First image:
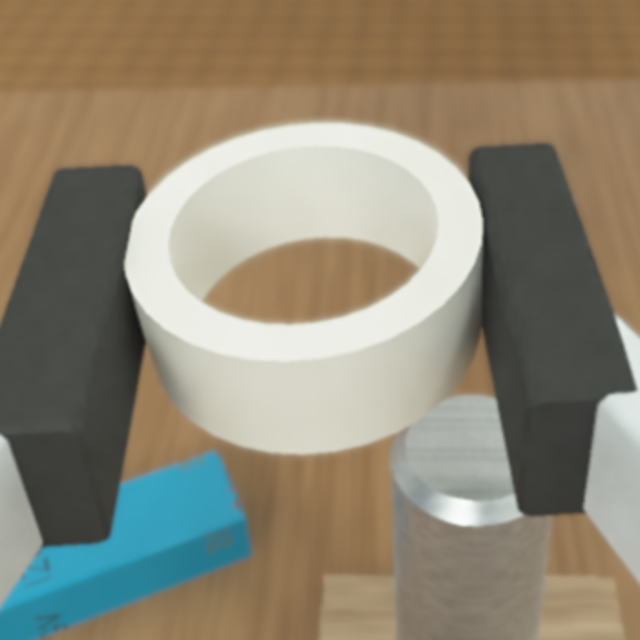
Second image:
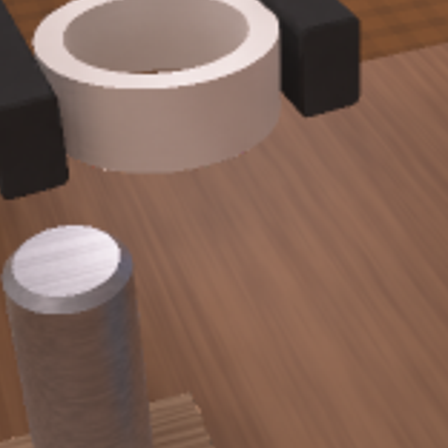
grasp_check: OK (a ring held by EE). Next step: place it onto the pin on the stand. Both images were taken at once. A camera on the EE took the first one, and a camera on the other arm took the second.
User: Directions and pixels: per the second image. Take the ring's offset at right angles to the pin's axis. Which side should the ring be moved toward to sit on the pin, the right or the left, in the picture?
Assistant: left

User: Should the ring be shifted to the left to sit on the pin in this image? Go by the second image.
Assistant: Yes

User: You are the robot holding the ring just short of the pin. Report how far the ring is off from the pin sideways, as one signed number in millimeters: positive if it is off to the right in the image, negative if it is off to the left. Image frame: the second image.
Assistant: +18.3 mm

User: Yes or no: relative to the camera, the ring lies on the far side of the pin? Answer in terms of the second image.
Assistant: Yes

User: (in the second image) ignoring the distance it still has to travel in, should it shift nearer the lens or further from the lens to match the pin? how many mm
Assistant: nearer the lens, 5.0 mm

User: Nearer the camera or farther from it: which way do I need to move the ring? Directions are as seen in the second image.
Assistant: Nearer the camera.

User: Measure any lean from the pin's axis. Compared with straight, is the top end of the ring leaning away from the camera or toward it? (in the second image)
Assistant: Away

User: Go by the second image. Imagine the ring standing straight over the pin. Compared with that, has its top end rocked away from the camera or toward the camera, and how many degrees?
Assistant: Away from the camera, 4 degrees.
